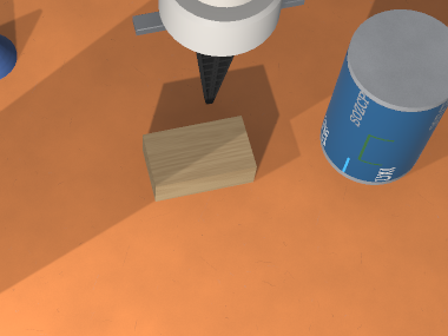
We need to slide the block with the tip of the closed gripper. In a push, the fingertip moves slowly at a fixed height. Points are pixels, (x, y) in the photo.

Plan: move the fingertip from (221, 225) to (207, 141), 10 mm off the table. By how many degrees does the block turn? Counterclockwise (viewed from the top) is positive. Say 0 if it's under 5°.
26
